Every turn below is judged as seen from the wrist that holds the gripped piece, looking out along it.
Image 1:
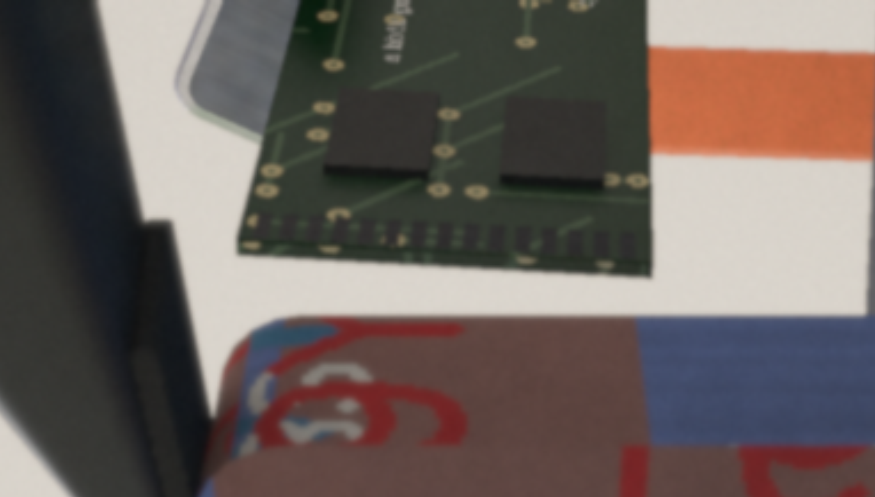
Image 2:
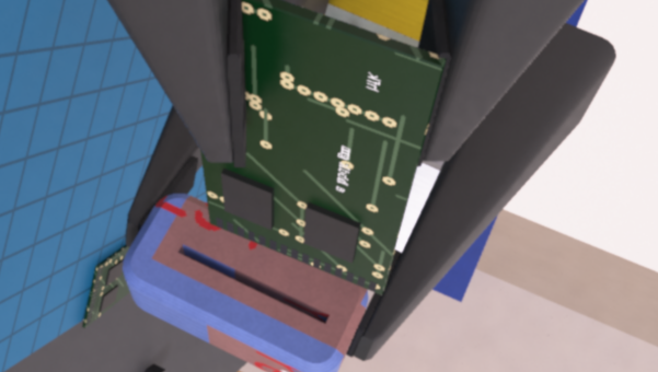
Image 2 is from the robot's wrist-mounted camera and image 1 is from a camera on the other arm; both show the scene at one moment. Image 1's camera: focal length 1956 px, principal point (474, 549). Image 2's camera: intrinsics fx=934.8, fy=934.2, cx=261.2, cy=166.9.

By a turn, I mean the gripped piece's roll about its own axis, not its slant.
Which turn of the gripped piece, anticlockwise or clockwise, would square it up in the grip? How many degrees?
anticlockwise, 25°
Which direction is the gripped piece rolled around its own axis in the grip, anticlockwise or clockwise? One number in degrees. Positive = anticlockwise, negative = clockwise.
-25
